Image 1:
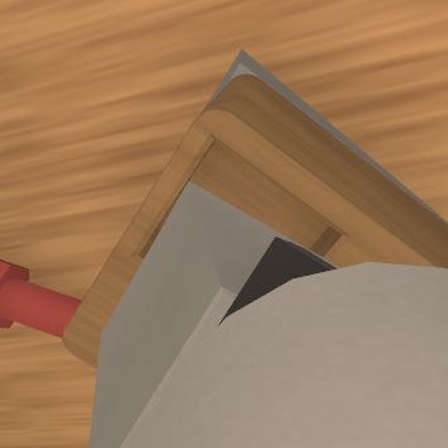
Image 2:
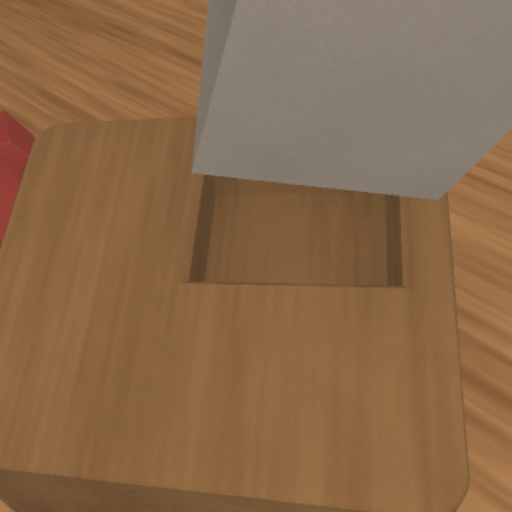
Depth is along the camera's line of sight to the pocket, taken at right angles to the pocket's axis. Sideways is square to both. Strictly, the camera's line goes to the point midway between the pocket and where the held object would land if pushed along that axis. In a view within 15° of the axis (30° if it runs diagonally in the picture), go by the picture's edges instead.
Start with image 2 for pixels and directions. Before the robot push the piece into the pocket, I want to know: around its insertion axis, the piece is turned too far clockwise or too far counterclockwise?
Too far counterclockwise

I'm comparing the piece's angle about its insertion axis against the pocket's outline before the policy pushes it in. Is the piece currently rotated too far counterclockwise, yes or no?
Yes.

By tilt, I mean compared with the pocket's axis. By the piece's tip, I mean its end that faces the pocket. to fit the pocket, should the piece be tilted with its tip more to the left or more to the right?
right

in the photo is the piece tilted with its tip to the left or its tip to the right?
left

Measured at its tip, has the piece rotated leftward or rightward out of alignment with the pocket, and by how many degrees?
Leftward, 15°

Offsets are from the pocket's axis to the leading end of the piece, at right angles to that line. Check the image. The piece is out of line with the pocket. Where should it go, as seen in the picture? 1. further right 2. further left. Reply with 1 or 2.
2

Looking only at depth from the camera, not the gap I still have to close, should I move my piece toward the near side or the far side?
Toward the far side.

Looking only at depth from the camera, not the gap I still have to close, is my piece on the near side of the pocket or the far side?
It's on the near side.

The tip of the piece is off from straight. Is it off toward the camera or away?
away
